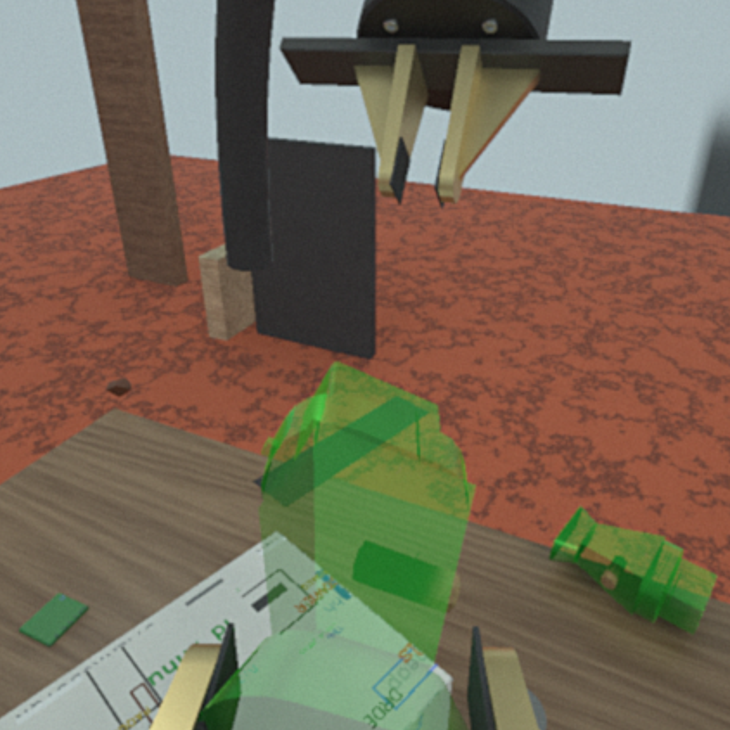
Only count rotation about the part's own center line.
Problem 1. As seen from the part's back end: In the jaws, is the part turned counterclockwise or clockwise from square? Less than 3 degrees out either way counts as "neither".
Clockwise
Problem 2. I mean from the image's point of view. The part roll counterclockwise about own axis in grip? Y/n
No
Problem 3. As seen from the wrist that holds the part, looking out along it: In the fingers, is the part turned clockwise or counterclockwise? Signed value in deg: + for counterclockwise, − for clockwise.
-27.3
